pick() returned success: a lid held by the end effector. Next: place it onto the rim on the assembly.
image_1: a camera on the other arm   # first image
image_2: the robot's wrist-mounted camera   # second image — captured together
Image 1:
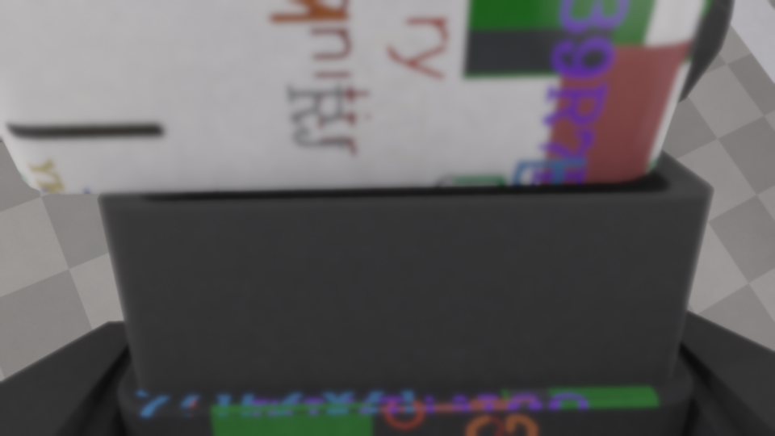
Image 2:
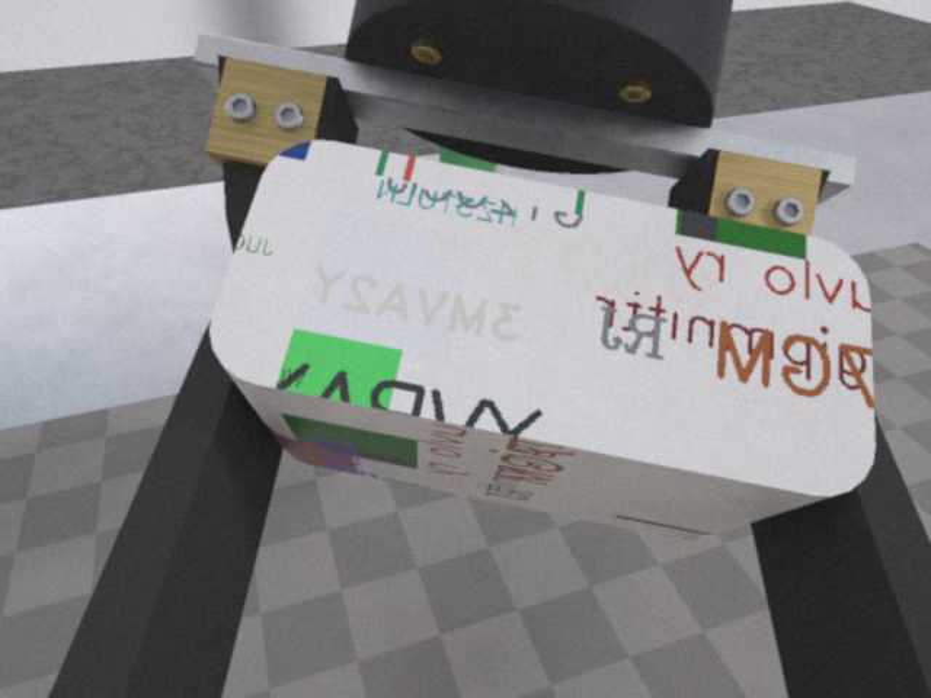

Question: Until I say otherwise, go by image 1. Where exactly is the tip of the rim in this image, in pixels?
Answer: [402, 162]
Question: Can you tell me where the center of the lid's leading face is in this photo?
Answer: [342, 112]
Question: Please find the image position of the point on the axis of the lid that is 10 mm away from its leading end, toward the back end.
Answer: [336, 18]
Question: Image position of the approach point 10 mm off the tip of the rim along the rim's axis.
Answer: [402, 58]
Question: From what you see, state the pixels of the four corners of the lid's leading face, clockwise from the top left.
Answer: [99, 60], [593, 50], [675, 182], [0, 197]
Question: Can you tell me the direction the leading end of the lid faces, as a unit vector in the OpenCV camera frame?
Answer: [0.02, 0.76, 0.65]
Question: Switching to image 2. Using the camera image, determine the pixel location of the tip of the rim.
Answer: [474, 365]
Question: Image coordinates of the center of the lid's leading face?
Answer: [511, 406]
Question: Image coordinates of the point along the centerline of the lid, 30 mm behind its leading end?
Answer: [552, 309]
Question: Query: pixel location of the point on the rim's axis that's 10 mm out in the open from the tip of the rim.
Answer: [475, 359]
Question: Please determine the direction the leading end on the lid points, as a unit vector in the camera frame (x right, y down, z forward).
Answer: [-0.07, 0.37, 0.93]
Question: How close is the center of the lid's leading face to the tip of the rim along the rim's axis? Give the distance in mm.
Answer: 3.9 mm
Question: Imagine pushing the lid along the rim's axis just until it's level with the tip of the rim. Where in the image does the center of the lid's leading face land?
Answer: [509, 407]
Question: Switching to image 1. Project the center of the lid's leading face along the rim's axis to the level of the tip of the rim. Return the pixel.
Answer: [344, 148]
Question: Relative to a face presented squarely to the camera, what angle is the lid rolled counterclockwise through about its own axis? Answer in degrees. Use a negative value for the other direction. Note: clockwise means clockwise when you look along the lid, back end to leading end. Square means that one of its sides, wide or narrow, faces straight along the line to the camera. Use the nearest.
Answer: -4
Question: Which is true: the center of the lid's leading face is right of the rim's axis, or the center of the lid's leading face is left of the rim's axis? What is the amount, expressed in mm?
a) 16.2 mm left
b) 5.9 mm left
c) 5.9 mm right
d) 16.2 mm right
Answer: b
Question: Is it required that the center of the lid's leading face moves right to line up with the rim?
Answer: yes
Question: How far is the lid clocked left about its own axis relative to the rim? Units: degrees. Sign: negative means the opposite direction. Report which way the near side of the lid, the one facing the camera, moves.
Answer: 0
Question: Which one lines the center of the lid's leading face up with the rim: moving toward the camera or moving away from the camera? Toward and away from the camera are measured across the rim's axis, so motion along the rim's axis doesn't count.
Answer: toward
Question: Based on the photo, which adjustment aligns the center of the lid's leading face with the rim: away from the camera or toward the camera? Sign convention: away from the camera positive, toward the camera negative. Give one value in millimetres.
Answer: -4.7
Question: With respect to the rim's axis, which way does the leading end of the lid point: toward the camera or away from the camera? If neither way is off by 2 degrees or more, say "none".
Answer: away
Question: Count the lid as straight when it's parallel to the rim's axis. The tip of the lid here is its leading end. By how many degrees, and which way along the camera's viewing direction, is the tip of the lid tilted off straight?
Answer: 17° away from the camera
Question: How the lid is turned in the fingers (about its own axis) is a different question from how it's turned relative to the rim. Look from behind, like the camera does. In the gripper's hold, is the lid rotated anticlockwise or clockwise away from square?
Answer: It's rotated clockwise by 7 degrees.
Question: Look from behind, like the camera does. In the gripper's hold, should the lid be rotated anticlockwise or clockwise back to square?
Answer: It should be rotated anticlockwise by 7 degrees.
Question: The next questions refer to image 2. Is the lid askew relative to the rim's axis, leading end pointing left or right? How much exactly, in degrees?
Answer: left, 4 degrees
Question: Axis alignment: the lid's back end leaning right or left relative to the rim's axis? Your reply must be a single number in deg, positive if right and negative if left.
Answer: 4
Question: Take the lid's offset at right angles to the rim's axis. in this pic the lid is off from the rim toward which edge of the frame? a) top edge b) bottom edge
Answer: b
